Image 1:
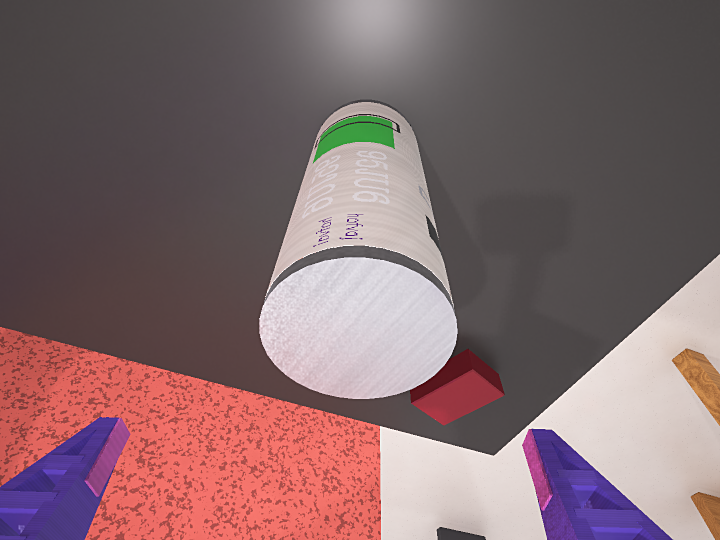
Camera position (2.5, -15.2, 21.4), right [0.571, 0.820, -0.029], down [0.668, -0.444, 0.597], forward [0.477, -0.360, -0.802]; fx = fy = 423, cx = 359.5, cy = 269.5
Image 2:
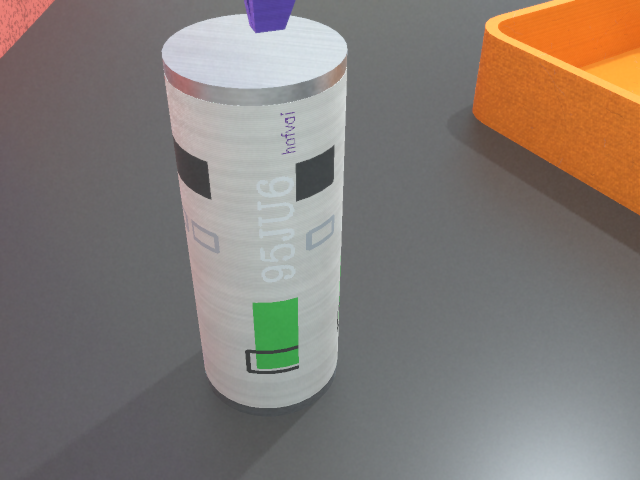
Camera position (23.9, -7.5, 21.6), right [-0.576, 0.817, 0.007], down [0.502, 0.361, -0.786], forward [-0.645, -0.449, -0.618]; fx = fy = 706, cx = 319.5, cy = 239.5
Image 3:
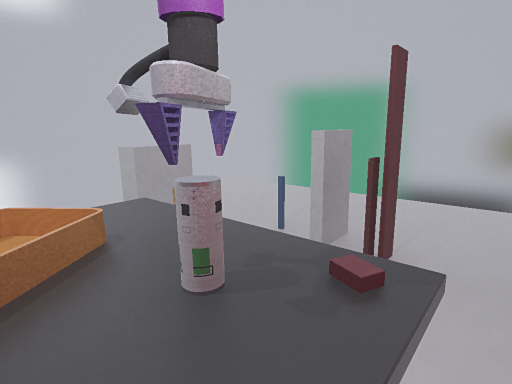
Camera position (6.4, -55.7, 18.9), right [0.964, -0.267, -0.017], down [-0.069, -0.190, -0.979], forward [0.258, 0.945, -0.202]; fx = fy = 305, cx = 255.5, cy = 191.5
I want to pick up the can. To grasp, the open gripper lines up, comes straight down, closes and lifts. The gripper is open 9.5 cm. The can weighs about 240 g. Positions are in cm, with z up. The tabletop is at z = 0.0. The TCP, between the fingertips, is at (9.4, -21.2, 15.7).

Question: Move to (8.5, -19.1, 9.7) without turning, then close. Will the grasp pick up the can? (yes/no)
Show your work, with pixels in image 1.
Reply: Open fingertips: (229, 228) and (524, 233)
Their height above the table: 9.7 cm
Way in: clear.
The fingers overlap it by 3.7 cm from their tips.
Width at the pads: 5.1 cm
Once gripped, the pads press on it about 10° from head-on.
Weight: about 240 g
Center of mass: (363, 215), 1.2 cm horizontally from the middle of where it's gripped
The pads can hold that.
Answer: yes

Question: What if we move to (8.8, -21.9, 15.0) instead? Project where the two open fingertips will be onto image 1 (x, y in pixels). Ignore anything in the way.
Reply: (103, 401) and (480, 410)

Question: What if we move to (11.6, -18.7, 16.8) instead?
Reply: (256, 485) and (688, 498)

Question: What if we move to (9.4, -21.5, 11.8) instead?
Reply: (179, 319) and (481, 325)

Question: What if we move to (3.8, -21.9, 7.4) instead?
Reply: (91, 134) and (371, 138)

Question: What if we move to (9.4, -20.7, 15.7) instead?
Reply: (139, 419) and (545, 430)

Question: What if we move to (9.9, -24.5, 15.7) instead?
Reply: (67, 472) and (414, 483)
